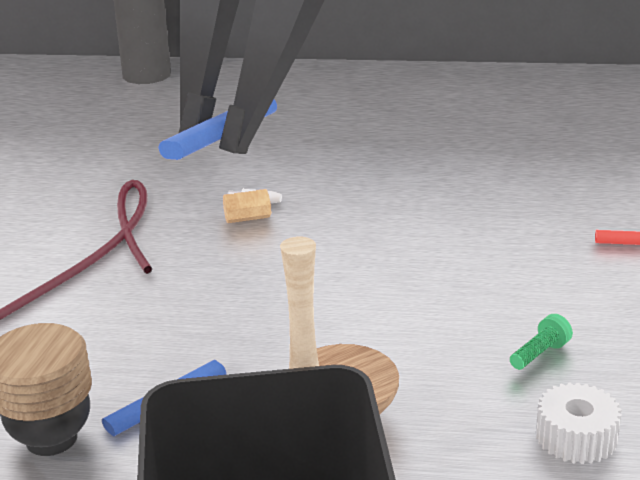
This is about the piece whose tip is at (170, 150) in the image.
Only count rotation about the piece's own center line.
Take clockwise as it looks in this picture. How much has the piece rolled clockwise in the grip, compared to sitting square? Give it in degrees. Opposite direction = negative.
-13
